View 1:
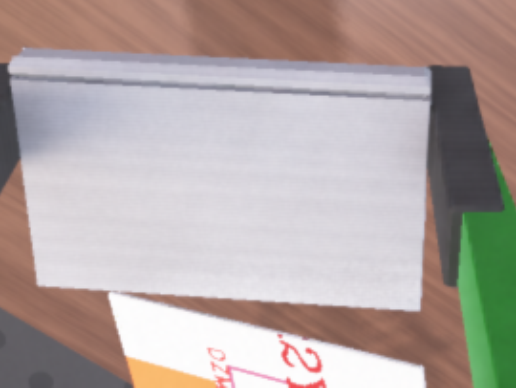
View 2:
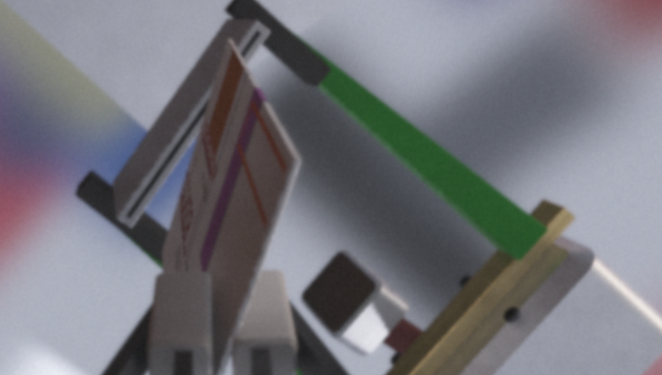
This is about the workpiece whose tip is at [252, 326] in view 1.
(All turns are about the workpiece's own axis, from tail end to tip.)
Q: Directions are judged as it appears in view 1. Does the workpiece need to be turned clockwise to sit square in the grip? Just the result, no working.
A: yes
